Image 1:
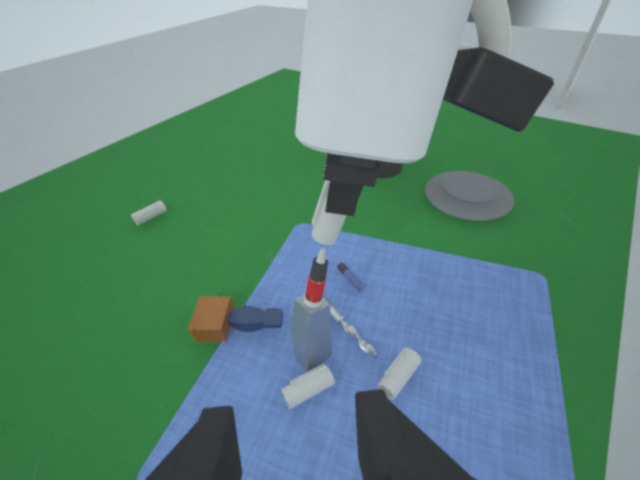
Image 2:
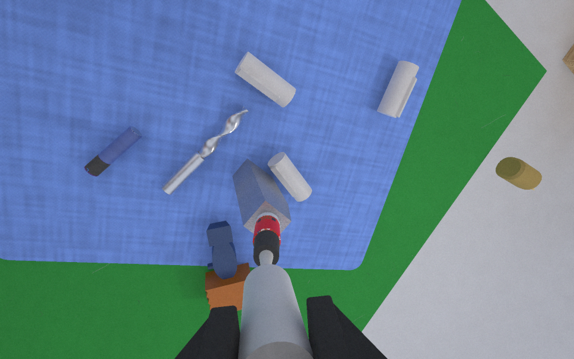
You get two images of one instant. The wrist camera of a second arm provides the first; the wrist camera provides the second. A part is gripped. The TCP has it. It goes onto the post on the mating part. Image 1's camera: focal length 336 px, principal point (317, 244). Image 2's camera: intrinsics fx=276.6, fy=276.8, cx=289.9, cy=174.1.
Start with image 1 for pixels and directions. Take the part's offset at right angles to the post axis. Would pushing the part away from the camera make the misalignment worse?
No
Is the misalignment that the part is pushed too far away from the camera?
No
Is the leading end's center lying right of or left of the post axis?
Left
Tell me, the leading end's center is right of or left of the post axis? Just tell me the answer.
Left
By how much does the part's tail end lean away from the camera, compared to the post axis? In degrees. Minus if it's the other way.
-3.8
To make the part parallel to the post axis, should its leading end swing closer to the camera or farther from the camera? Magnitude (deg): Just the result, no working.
Closer, 3.8°
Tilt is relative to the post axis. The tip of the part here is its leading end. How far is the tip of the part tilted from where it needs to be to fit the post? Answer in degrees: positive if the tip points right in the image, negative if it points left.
-7.6°
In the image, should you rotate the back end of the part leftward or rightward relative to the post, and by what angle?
Leftward, 7.6°
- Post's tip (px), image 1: (323, 249)
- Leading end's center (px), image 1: (323, 237)
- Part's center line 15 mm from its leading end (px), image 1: (330, 219)
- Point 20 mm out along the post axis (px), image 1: (327, 225)
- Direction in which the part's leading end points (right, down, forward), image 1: [-0.28, 0.75, 0.60]
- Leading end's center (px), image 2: (267, 287)
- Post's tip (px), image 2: (265, 268)
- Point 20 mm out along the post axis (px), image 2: (264, 299)
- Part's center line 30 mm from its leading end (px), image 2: (273, 339)
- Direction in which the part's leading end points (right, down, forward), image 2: [-0.13, -0.06, 0.99]
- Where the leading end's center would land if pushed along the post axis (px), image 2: (268, 270)
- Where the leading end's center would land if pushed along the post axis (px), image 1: (321, 250)
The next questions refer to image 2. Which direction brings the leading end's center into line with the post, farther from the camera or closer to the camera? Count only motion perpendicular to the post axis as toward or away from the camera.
Closer
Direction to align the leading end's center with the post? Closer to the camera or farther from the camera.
Closer
